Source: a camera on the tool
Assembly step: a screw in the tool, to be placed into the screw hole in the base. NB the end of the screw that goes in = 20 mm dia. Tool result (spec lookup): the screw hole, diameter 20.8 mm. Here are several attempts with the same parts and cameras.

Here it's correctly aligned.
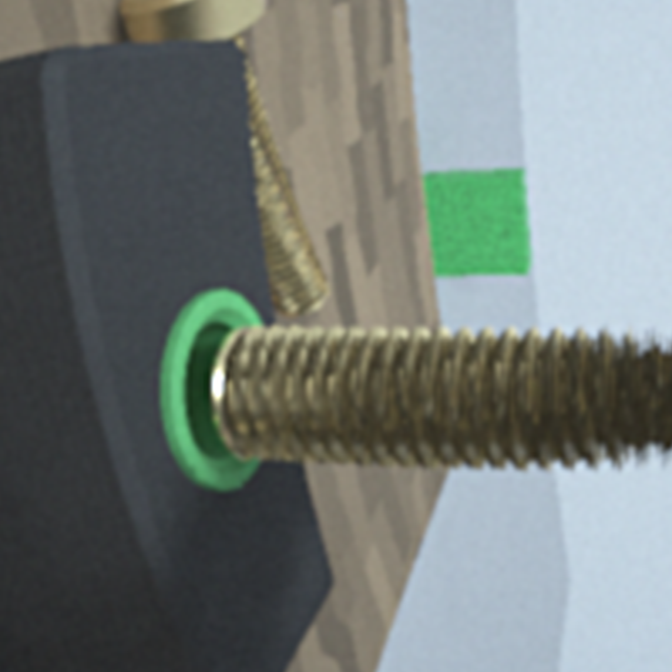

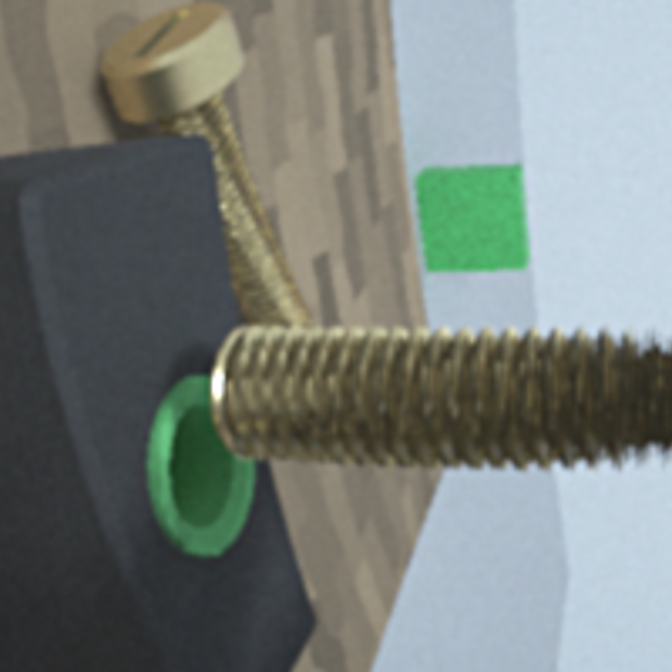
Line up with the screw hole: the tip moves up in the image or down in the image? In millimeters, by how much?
down, 12.0 mm

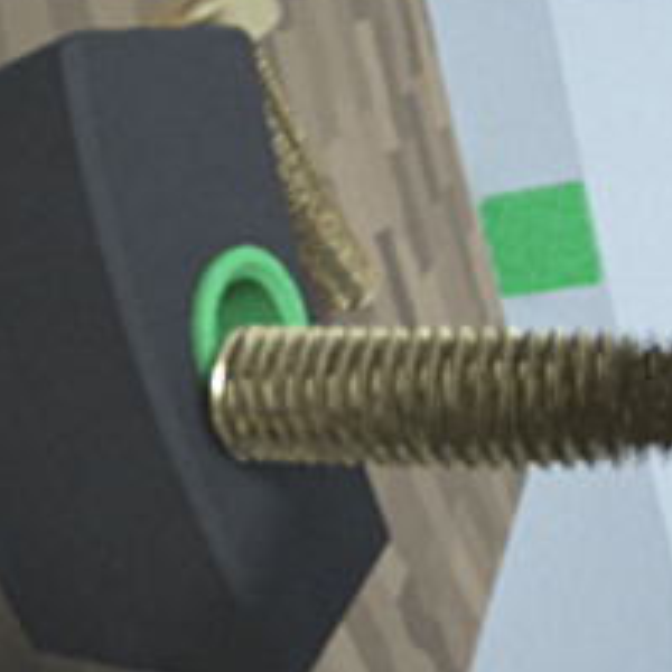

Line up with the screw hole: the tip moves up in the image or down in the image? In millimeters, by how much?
up, 7.5 mm

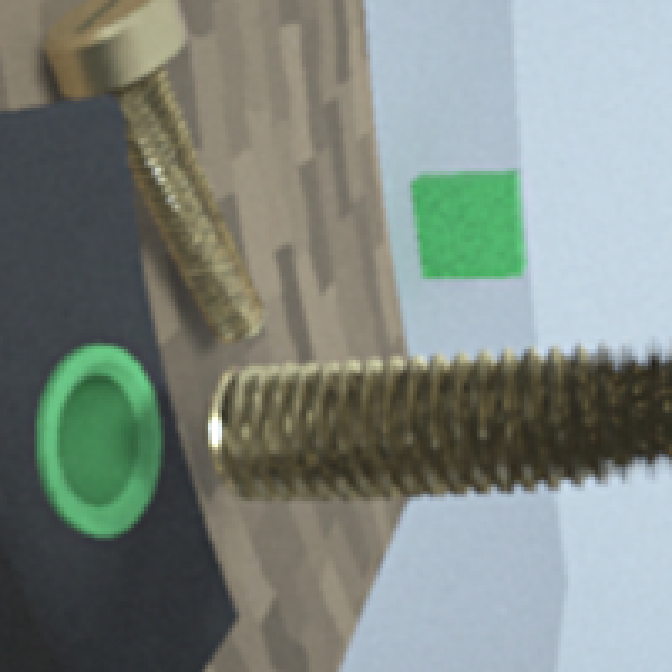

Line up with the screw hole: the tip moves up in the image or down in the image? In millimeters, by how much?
down, 3.0 mm

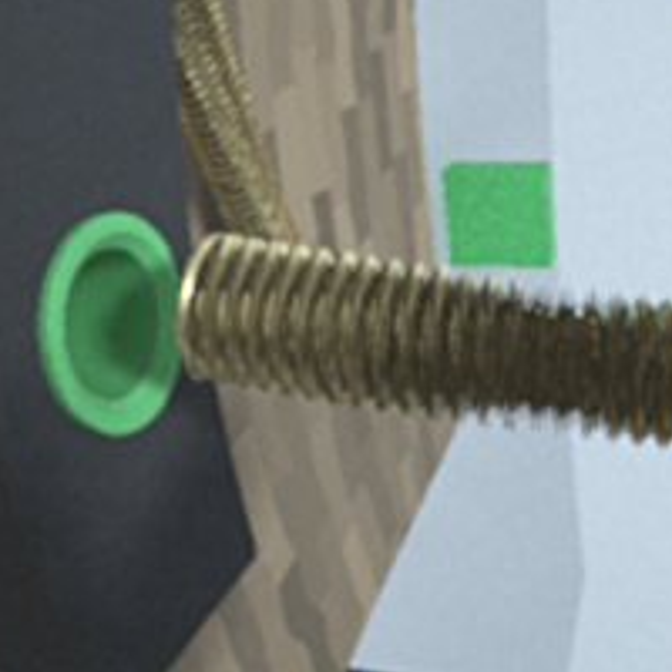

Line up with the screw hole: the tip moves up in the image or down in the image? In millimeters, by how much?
down, 3.4 mm

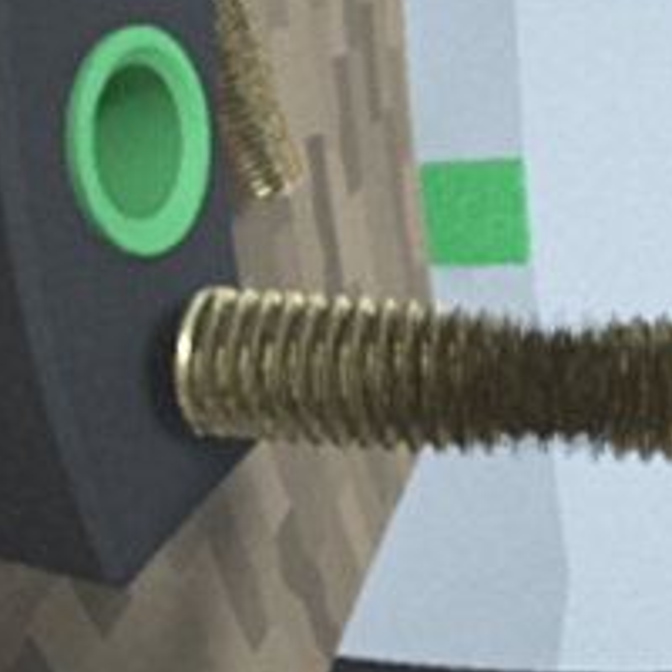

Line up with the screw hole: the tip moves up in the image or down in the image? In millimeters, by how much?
up, 28.7 mm

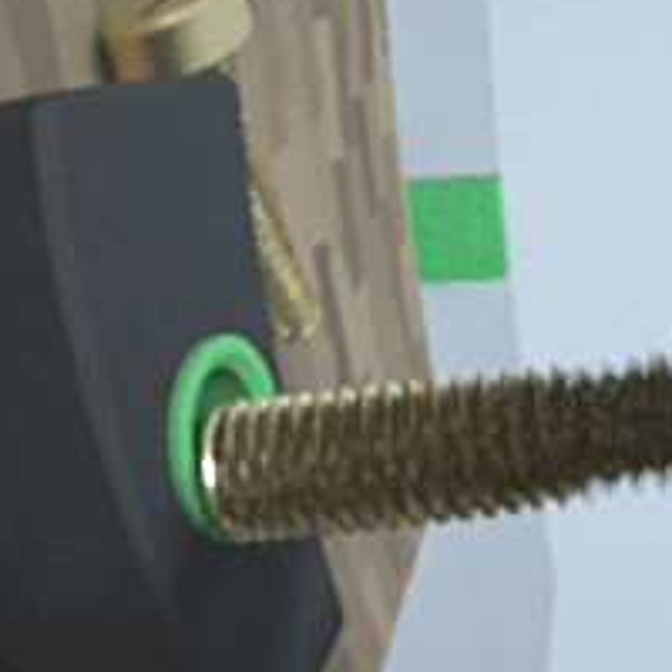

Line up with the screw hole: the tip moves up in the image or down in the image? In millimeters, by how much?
up, 4.7 mm

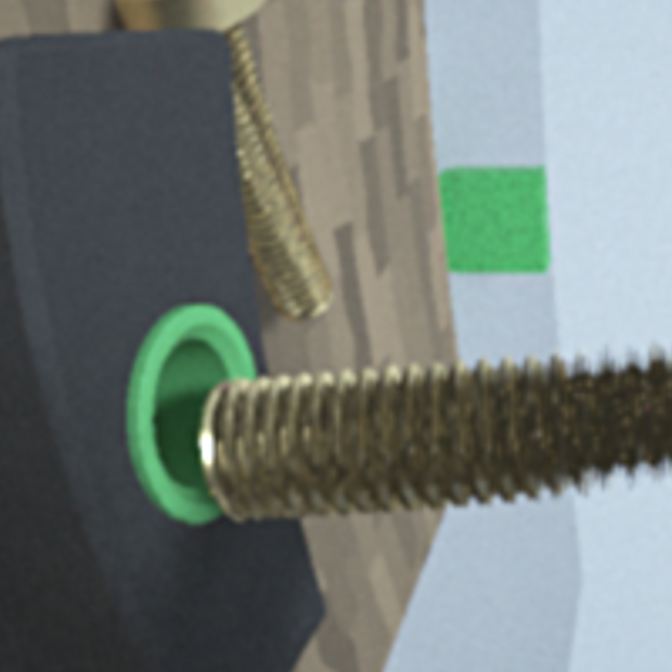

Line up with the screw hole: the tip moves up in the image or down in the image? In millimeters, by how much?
up, 4.4 mm
